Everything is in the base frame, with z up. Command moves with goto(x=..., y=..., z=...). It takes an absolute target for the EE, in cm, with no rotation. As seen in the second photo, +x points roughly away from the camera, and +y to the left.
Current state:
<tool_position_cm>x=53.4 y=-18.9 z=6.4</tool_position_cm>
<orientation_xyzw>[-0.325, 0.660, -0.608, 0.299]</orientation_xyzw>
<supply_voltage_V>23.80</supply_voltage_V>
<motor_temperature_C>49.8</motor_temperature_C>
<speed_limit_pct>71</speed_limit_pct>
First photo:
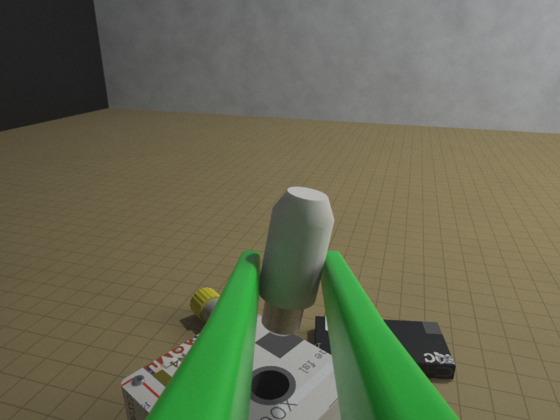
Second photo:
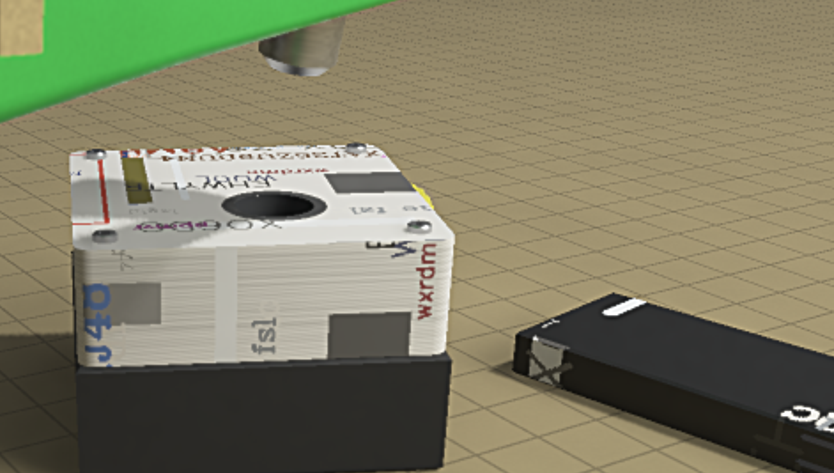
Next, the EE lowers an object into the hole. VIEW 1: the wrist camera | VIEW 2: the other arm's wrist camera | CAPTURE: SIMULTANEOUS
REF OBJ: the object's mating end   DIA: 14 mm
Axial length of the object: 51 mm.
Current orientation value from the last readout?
[-0.325, 0.660, -0.608, 0.299]
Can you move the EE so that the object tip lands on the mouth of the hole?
goto(x=53.6, y=-18.6, z=3.8)
